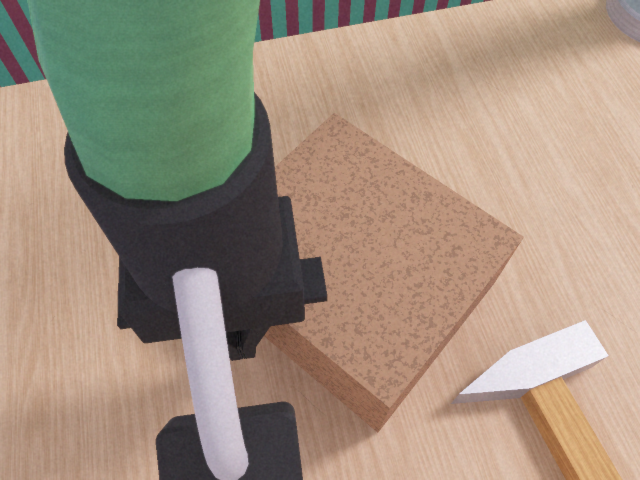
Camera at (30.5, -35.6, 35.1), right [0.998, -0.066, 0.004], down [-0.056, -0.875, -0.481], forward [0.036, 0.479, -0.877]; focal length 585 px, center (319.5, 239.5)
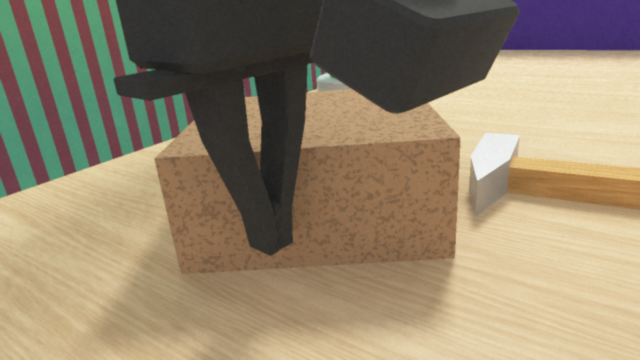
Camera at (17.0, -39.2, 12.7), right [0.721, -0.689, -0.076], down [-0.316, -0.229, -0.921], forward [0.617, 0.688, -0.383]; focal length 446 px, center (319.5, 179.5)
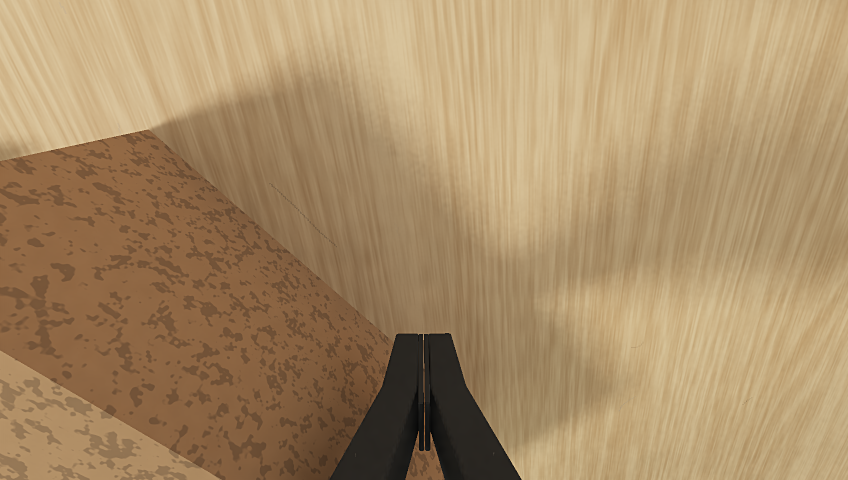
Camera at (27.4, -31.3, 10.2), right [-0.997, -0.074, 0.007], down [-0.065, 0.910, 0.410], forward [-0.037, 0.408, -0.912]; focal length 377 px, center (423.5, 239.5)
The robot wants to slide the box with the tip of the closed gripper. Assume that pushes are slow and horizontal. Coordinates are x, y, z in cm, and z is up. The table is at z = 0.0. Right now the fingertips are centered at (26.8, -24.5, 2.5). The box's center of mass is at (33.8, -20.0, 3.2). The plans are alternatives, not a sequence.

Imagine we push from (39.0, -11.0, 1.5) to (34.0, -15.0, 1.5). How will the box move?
It slides, and turns counterclockwise by about 20° (seen from above).

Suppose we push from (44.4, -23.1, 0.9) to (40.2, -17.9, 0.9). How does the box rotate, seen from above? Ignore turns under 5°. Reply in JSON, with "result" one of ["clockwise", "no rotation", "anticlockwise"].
{"result": "anticlockwise"}
